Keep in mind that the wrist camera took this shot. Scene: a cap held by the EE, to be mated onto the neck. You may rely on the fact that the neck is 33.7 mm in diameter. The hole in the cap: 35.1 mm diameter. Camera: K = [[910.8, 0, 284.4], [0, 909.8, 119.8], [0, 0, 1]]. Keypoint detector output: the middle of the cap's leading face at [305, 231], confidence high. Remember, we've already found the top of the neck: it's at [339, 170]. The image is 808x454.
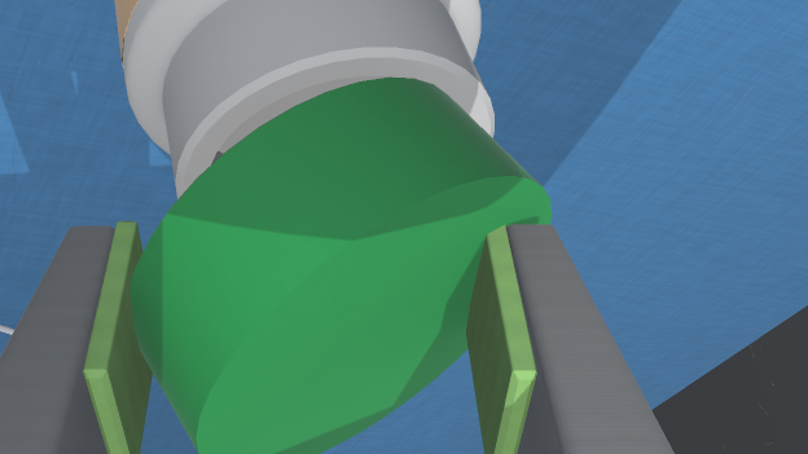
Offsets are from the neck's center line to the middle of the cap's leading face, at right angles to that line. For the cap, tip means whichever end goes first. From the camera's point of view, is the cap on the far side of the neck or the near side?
The near side
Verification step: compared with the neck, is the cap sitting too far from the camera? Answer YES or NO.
NO
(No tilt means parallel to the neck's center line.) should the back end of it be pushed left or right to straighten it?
left
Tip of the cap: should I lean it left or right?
Right.
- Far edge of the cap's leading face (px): [328, 312]
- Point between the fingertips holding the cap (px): [310, 277]
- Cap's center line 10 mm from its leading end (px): [364, 308]
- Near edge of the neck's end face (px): [313, 67]
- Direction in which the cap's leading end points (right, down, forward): [-0.53, -0.63, 0.57]
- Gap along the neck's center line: 6.7 mm
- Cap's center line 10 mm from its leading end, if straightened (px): [328, 321]
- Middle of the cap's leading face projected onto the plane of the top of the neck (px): [291, 177]
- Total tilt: 20 degrees
